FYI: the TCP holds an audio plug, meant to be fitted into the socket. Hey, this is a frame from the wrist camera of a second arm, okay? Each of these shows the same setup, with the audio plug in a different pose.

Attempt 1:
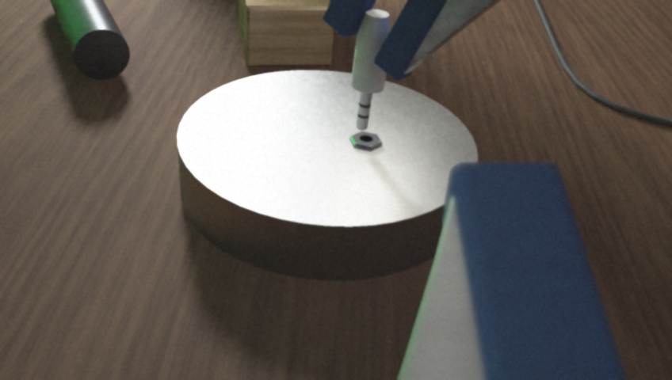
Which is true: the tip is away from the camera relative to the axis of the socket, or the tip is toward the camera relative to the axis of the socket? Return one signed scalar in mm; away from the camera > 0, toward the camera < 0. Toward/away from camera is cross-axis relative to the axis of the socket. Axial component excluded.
0.1
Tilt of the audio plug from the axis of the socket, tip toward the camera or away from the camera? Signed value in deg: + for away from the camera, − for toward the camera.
-1

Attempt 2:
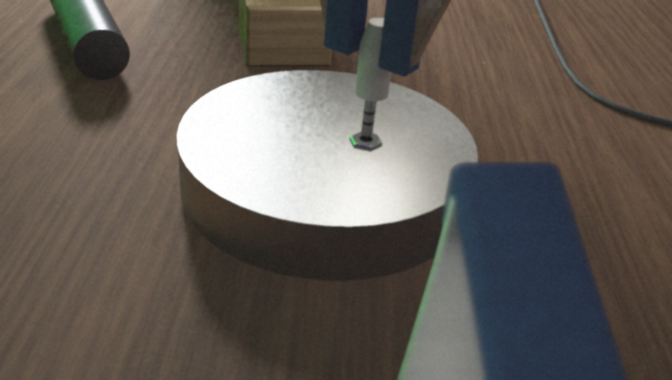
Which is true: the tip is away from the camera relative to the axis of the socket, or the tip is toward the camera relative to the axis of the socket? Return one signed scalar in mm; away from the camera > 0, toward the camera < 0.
0.0
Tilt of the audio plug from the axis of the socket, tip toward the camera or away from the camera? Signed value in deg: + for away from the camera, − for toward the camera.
0

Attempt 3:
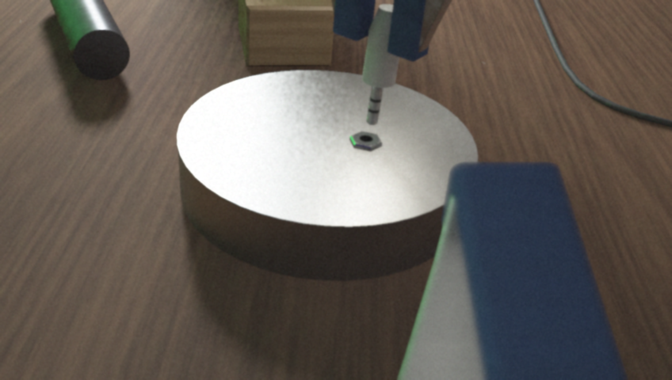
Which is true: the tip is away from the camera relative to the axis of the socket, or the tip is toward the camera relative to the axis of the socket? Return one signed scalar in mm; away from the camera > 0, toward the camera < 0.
2.4
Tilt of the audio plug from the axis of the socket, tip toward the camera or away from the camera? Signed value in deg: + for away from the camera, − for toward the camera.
-3

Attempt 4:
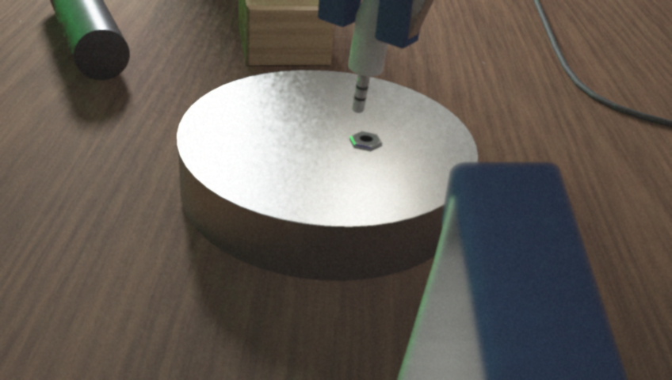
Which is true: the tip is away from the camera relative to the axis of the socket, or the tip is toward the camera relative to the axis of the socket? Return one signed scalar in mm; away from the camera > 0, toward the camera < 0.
-5.1
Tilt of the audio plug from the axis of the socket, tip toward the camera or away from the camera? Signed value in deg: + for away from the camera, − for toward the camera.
2

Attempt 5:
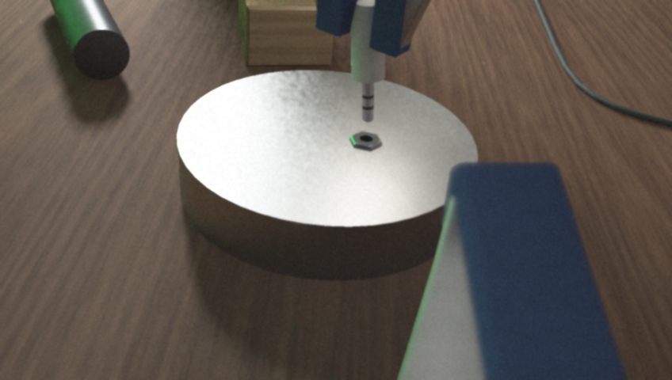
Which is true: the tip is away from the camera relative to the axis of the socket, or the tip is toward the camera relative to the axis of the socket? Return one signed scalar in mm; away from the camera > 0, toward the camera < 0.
2.6
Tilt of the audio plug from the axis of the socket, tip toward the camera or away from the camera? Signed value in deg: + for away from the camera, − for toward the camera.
-3

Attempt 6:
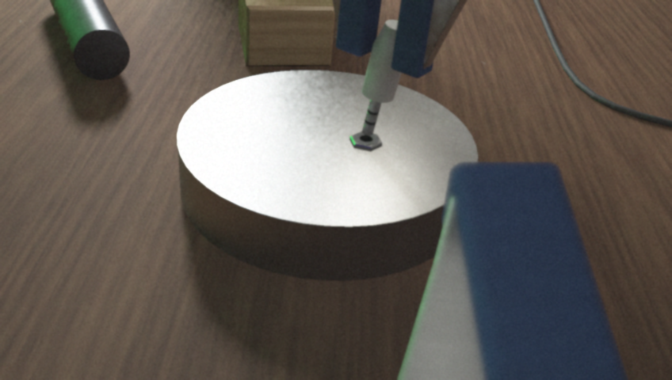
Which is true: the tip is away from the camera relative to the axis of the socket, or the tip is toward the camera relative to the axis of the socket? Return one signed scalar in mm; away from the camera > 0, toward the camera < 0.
0.1
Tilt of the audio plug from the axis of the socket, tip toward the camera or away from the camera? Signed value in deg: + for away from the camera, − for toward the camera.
2

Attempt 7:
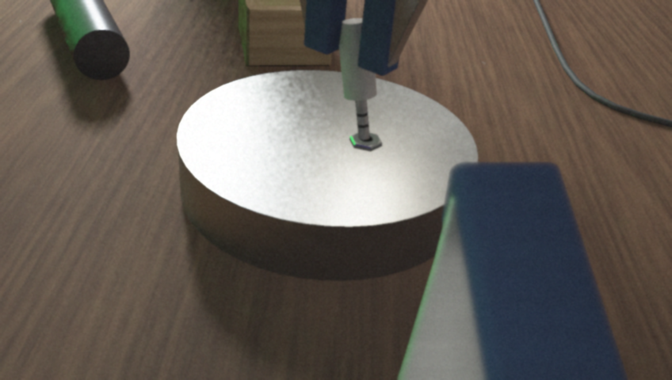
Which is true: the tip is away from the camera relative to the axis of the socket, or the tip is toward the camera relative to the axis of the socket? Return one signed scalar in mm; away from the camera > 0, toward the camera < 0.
-0.9
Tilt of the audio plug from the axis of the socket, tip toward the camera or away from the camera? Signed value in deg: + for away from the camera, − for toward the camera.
-7
